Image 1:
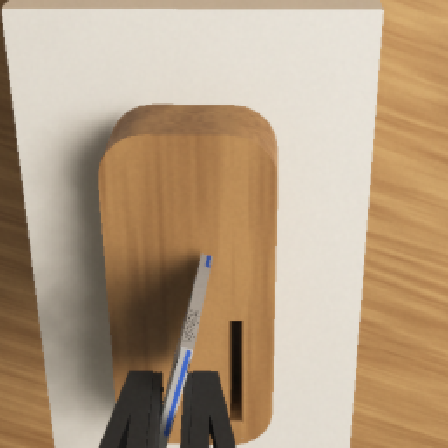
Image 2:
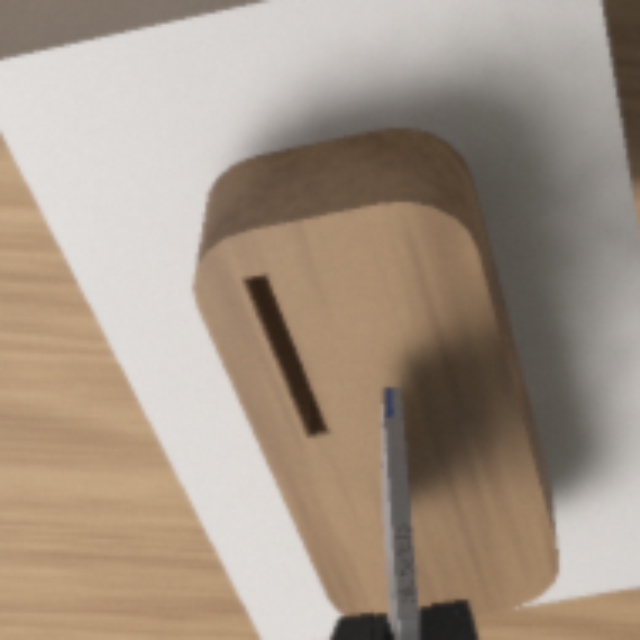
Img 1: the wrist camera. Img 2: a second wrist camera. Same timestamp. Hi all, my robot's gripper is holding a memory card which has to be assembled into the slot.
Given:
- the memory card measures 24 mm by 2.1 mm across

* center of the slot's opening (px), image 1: (235, 373)
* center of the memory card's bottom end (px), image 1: (192, 310)
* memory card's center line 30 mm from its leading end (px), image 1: (171, 404)
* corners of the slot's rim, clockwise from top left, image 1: (229, 321), (241, 321), (241, 421), (229, 421)
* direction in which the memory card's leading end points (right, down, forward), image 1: [0.09, -0.42, 0.90]
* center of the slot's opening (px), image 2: (288, 360)
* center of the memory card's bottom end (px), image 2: (391, 457)
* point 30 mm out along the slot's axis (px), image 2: (273, 561)
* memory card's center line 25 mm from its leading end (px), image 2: (403, 631)
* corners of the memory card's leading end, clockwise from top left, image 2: (381, 387), (400, 386), (399, 520), (383, 521)
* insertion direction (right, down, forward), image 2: [-0.04, -0.68, 0.73]
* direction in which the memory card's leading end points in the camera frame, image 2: [-0.09, -0.72, 0.69]
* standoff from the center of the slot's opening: 2.1 mm
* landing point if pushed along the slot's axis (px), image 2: (391, 445)
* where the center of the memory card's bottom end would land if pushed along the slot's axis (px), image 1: (193, 304)

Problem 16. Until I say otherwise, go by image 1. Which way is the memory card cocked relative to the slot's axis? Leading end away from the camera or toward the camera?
away

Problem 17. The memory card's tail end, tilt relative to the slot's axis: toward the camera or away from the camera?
toward

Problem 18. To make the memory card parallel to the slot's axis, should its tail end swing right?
yes

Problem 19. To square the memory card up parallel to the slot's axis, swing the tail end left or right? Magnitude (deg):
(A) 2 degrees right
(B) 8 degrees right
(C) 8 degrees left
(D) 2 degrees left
A

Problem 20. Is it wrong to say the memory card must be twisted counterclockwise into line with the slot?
No

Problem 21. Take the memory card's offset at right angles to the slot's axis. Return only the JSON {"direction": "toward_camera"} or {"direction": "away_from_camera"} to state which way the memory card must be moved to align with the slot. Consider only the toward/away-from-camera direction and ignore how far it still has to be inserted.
{"direction": "away_from_camera"}

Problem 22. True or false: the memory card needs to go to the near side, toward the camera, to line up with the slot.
False

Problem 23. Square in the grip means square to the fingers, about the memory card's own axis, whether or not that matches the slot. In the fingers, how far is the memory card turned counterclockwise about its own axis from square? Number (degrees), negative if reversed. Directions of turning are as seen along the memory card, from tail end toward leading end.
-14
